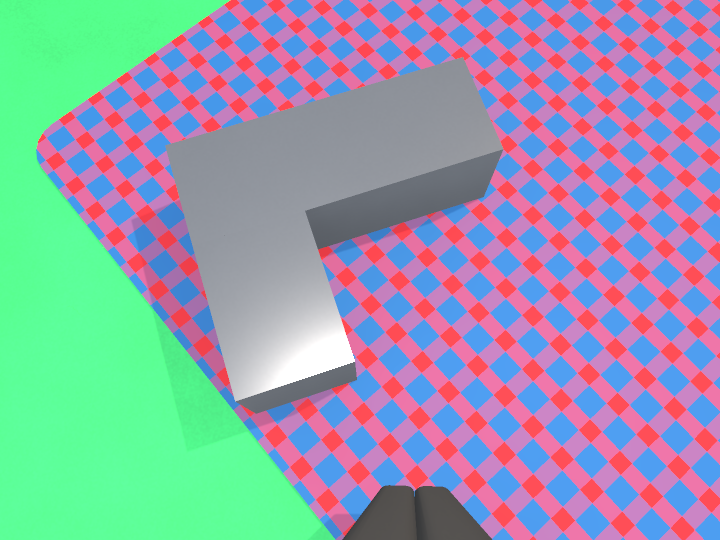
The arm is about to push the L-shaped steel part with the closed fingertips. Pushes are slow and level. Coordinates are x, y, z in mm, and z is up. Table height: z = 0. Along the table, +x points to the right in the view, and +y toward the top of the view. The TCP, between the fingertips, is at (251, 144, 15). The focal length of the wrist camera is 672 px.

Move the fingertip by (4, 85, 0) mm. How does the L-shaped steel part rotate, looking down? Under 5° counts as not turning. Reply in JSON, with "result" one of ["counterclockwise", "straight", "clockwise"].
{"result": "counterclockwise"}
